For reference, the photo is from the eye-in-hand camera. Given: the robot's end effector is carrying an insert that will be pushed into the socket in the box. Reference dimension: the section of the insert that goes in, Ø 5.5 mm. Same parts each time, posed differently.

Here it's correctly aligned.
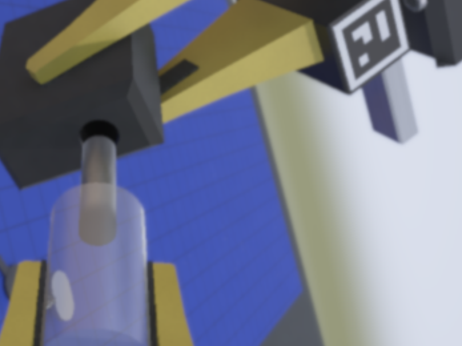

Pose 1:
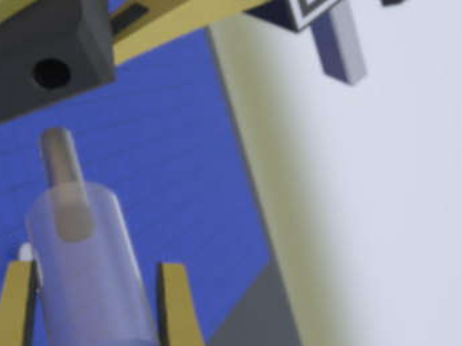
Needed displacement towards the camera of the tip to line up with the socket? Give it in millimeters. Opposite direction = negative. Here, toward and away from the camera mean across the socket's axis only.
4.5
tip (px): (54, 138)
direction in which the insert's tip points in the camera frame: [-0.21, -0.66, 0.72]

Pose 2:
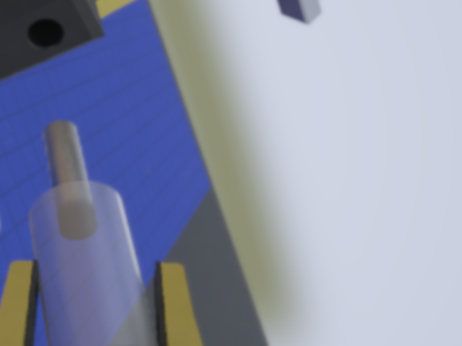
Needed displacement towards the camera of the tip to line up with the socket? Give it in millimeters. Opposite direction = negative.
2.1
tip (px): (59, 131)
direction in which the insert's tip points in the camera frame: [-0.18, -0.71, 0.68]

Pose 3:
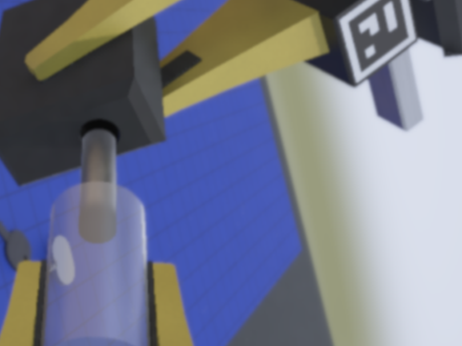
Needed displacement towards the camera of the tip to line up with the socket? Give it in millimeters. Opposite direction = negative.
0.0
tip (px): (98, 141)
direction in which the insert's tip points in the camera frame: [0.00, -0.64, 0.76]

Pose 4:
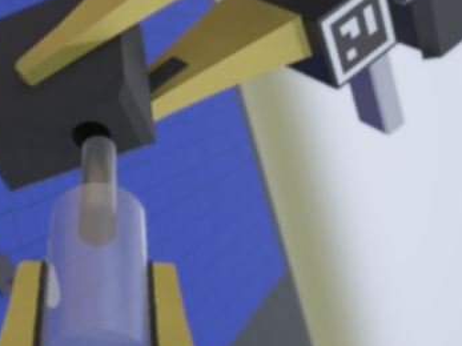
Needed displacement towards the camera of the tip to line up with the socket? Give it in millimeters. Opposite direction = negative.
0.0
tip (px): (98, 148)
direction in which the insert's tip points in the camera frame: [0.00, -0.60, 0.80]

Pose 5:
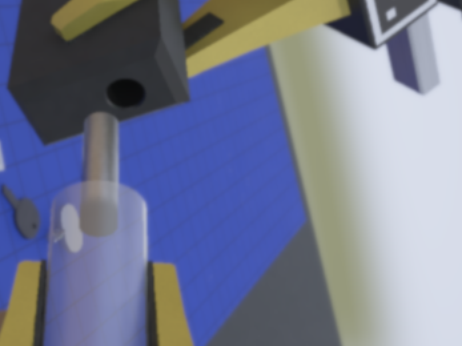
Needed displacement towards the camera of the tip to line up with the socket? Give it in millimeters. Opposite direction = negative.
-0.8
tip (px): (101, 123)
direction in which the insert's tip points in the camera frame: [0.02, -0.76, 0.65]

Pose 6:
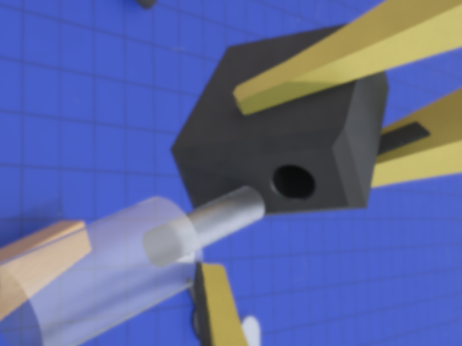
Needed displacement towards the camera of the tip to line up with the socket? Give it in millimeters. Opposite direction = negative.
4.9
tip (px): (251, 202)
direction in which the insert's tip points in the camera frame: [0.80, -0.29, 0.53]
